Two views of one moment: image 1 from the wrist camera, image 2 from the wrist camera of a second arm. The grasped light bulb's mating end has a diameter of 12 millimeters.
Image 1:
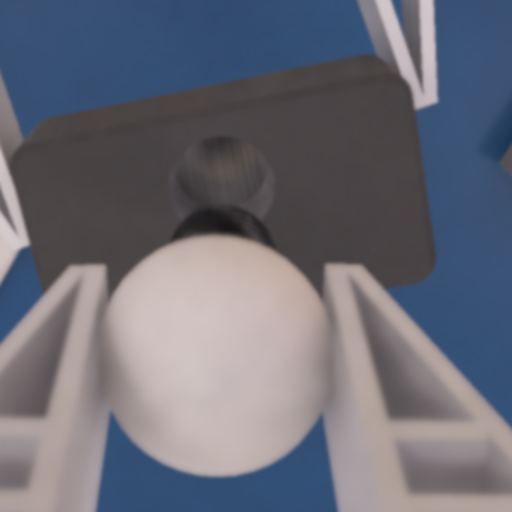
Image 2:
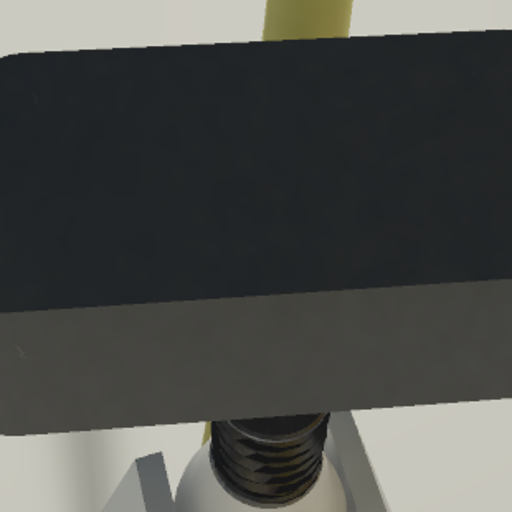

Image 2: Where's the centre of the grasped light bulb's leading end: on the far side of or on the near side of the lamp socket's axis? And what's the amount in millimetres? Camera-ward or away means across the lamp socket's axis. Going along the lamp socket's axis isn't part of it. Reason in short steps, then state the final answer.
Image 2: leading end at [272, 384], lamp socket at [290, 312]
Image 1: leading end at [221, 253], lamp socket at [221, 187]
Let g be the gap along the axis, d the offset away from image 2's camera, and s the offset to the right in image 2
s ≈ -1.3 mm
In image 2 it looks 6.9 mm out along the axis: 0.6 g - 0.8 d - 0.01 s = 6.9
In image 1 it looks 7.3 mm out along the axis: 0.28 g + 0.9 d - 0.32 s = 7.3
Solving: g = 15.3 mm, d = 2.9 mm
Final answer: Far side, 2.9 mm

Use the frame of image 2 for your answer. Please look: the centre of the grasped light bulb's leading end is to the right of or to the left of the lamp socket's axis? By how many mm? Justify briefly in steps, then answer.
Leading end at [272, 384], lamp socket at [290, 312]
Gap along the axis ≈ 15.3 mm
Pushed straight in, it lands at [278, 285]
Its miss has a component of 14.3 px left
Scale that way ≈ 11.43 px/mm
Offset = 14.3 / 11.43 = 1.3 mm
Final answer: Left, 1.3 mm

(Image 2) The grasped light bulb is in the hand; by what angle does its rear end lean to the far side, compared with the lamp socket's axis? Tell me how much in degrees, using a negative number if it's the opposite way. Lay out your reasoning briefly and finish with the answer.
Leading end at [272, 384]
20 mm back along its center line: [262, 493]
If it were straight, that would be at [267, 489]
The difference has a component of 4.4 px to the near side
At about 8.89 px/mm, that's 4.4 / 8.89 = 0.5 mm
Its rear end leans asin(0.5 / 20) = 1° that way, so its leading end points to the far side
Final answer: -1
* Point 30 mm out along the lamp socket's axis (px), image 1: [224, 277]
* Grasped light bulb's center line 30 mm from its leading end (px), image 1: [213, 383]
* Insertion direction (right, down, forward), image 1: [0.05, -0.27, 0.96]
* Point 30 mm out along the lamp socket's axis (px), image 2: [278, 491]
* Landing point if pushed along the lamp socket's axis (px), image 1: [220, 211]
